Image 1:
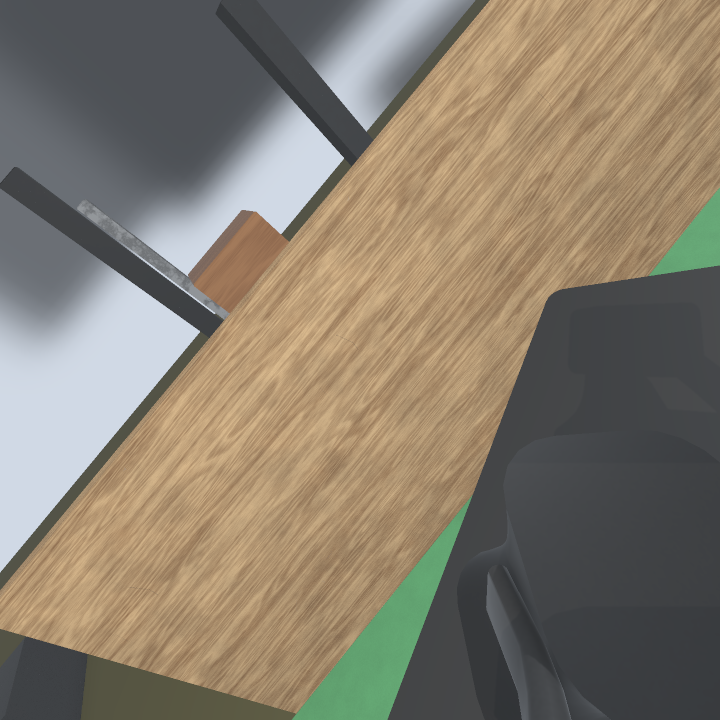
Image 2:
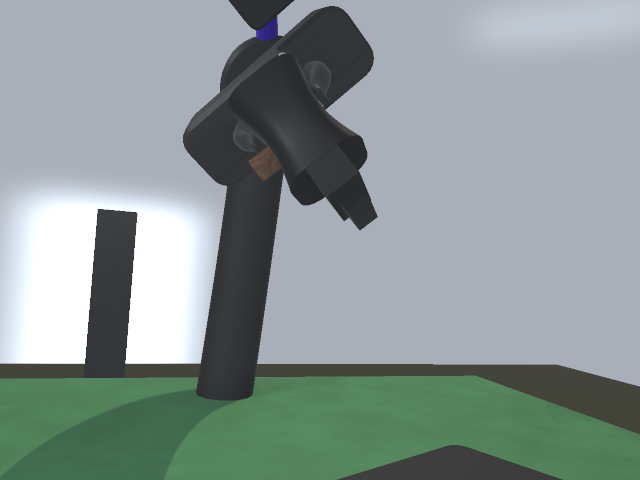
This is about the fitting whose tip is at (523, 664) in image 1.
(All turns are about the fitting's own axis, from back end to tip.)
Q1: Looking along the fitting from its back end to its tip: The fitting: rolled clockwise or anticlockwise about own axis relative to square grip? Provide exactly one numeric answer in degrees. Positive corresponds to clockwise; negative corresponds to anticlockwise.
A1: -5
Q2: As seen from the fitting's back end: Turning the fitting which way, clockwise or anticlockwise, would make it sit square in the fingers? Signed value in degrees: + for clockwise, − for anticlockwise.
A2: 5
